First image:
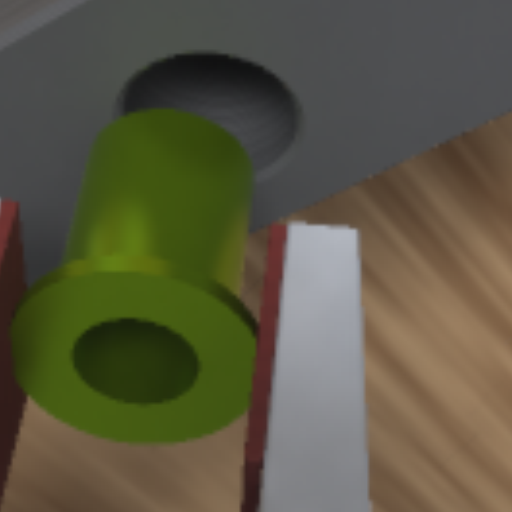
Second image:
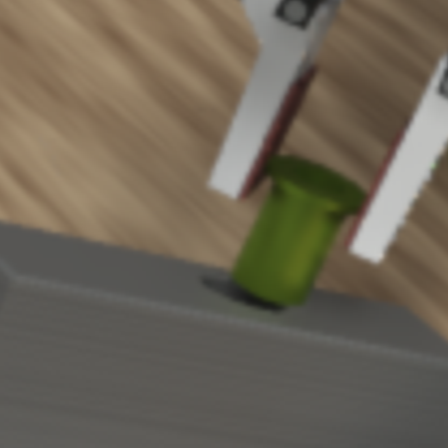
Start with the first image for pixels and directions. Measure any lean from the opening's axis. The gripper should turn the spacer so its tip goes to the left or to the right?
So the tip goes to the left.

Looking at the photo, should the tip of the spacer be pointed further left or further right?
It should be pointed further left.

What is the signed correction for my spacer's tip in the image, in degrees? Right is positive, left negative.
-3°

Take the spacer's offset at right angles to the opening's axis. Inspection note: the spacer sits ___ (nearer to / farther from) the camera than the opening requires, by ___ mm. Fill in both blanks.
Farther from, 5.8 mm

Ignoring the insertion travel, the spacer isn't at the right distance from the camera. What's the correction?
Bring it closer to the camera.

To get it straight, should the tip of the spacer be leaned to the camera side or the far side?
Lean it 5° to the camera side.

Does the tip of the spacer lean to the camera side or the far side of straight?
It leans to the far side, by 5°.

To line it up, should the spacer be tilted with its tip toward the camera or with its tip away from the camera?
Tilt it 5° with its tip toward the camera.

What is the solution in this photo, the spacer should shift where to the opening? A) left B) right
B

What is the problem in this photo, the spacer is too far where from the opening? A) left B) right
A
